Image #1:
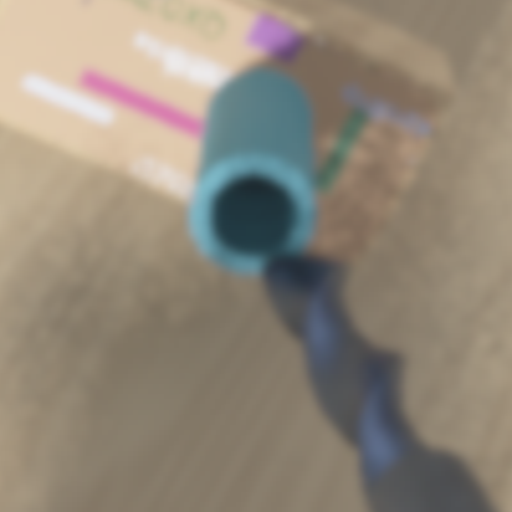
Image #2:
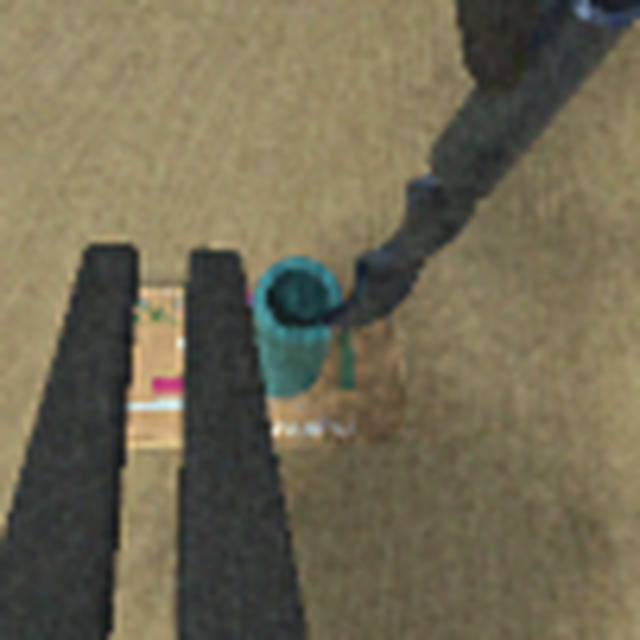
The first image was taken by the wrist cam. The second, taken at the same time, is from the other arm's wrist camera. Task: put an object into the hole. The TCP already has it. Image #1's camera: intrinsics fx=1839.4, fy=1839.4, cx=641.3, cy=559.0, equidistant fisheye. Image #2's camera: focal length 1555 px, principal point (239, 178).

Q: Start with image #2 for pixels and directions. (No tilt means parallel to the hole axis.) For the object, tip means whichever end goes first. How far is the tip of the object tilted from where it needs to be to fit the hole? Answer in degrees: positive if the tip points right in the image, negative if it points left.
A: -8°

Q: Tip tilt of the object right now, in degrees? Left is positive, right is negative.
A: +8°

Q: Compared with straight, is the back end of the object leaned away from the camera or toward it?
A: Away from the camera

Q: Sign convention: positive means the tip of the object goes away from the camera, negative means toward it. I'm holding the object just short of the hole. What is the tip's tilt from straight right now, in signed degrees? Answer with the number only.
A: -7

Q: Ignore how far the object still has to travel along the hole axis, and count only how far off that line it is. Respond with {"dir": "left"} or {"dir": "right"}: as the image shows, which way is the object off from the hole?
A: {"dir": "right"}
